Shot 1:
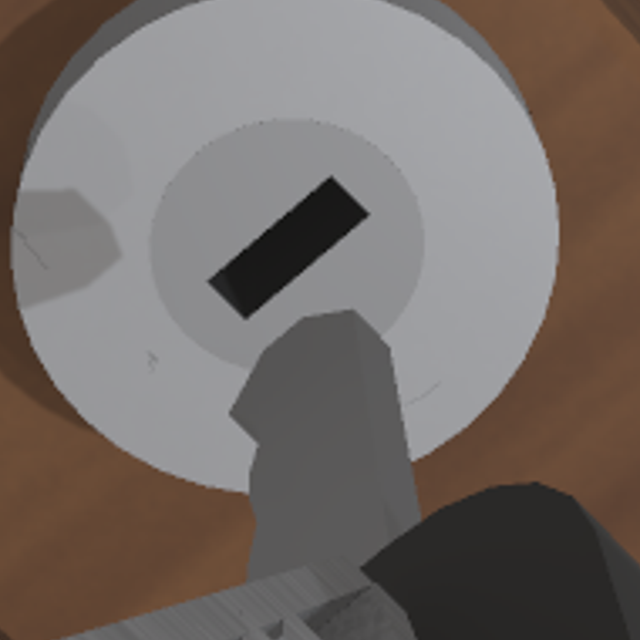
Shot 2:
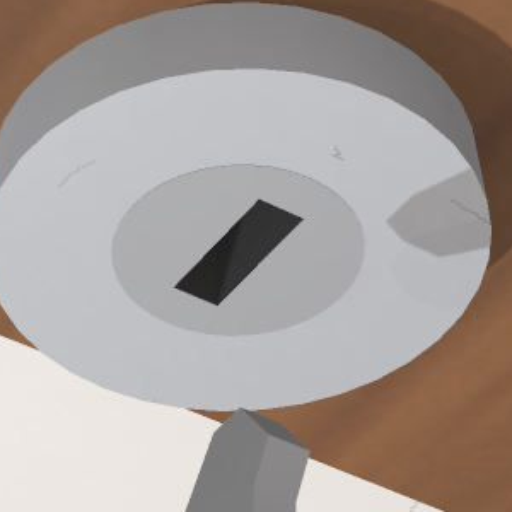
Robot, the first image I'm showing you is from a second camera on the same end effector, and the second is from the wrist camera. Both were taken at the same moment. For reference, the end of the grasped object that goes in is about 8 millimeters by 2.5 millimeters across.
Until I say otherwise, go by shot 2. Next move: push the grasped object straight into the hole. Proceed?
Yes. It's lined up and straight, so guide it straight in.
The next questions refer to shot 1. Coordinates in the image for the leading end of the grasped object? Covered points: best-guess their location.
(300, 351)
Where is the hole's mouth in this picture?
(288, 247)
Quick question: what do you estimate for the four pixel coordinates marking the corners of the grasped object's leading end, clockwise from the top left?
(263, 350), (302, 317), (338, 353), (299, 386)
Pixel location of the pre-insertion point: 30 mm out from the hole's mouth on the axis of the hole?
(320, 594)
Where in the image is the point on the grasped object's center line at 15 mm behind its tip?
(318, 536)
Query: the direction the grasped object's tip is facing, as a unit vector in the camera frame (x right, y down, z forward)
[-0.09, -0.22, 0.97]
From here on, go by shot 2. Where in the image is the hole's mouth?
(237, 253)
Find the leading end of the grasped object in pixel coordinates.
(247, 427)
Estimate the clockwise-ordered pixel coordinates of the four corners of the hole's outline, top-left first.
(259, 198), (304, 218), (217, 305), (173, 287)
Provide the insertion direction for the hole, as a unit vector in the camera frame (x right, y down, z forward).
[0.00, -0.60, 0.80]
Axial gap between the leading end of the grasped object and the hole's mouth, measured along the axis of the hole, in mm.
11.4 mm
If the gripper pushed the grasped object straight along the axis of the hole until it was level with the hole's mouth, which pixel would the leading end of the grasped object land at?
(236, 255)
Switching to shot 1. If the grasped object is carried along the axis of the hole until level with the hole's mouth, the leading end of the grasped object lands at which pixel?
(290, 245)
